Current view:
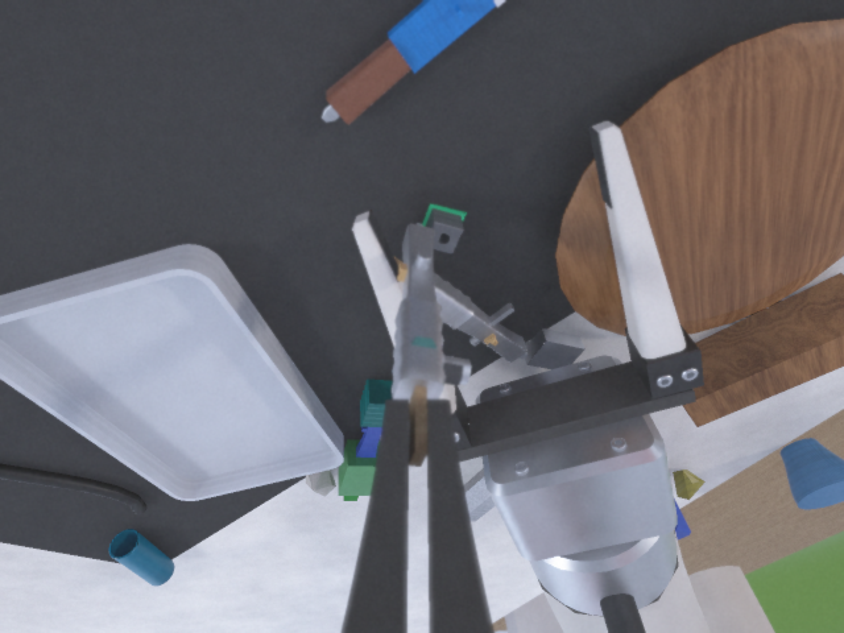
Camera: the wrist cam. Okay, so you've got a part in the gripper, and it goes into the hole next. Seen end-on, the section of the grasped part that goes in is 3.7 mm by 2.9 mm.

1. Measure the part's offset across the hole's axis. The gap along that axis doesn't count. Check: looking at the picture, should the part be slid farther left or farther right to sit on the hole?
Farther right

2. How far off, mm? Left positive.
7.7 mm

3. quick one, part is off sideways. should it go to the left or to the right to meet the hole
to the right

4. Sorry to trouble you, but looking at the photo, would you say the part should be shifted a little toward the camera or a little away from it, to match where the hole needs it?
away

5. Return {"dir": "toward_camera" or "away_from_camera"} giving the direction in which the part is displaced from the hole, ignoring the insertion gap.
{"dir": "toward_camera"}

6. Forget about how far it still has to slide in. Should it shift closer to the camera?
No

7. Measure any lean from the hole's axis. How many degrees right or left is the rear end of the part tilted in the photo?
2.3° left.

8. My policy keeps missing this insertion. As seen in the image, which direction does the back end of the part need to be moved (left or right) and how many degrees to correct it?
Right, 2.3 degrees

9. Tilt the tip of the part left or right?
Left
